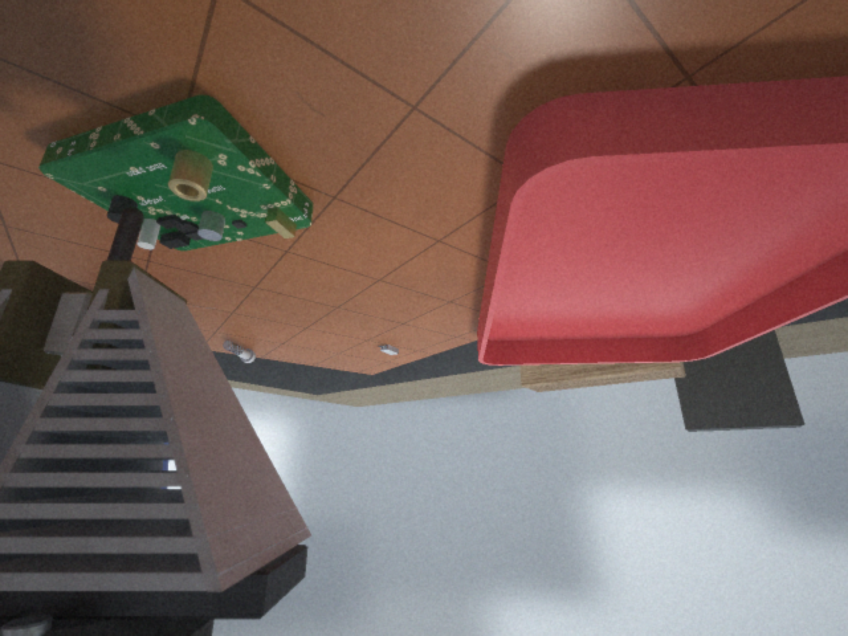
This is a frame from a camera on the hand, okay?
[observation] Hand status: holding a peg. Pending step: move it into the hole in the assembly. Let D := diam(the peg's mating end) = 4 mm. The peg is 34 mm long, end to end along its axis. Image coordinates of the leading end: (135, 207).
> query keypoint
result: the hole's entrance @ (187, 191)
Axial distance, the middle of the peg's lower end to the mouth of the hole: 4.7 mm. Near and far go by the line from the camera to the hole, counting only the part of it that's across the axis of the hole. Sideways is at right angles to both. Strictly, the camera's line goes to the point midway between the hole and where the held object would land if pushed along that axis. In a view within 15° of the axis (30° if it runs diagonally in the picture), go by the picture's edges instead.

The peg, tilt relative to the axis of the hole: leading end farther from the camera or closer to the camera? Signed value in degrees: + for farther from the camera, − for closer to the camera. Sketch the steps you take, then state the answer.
Leading end at (135, 207)
10 mm back along its center line: (122, 249)
If it were straight, that would be at (124, 246)
The difference has a component of 3.3 px farther from the camera
At about 1.87 px/mm, that's 3.3 / 1.87 = 1.8 mm
Its back end leans asin(1.8 / 10) = 10° that way, so its leading end points closer to the camera
Answer: -10

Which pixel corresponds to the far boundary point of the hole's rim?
(185, 196)

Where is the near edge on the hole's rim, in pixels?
(189, 186)

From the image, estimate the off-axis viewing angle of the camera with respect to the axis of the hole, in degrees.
58

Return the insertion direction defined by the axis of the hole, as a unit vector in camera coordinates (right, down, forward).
[0.00, -0.94, 0.35]

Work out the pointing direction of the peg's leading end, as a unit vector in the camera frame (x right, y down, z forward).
[0.13, -0.97, 0.22]

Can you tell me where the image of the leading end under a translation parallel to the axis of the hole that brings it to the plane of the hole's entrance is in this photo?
(140, 190)

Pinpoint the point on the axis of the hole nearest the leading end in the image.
(183, 208)
